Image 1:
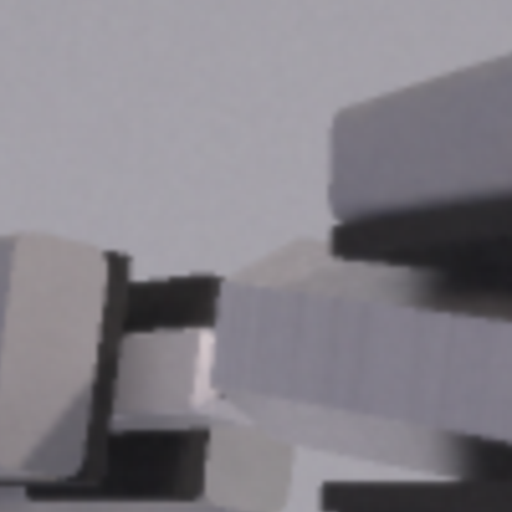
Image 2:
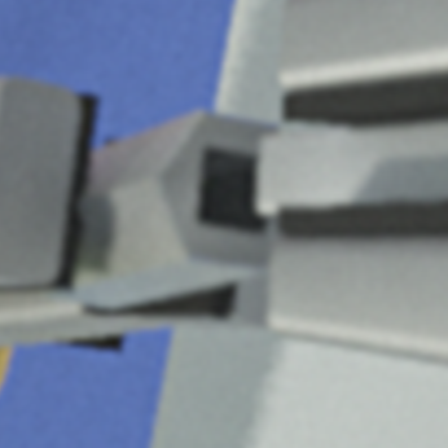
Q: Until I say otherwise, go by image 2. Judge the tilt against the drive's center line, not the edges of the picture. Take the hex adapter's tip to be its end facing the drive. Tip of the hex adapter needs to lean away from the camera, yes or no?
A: Yes

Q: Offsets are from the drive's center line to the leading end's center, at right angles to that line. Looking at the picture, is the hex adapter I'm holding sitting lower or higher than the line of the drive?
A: lower

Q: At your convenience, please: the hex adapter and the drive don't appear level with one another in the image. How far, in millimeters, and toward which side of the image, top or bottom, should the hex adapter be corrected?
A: Toward the top, 0.9 mm

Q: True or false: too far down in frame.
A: True

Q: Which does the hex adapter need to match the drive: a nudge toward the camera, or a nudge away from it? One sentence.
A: It needs a nudge away from the camera.

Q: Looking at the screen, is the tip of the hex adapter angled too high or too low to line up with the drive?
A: Too high
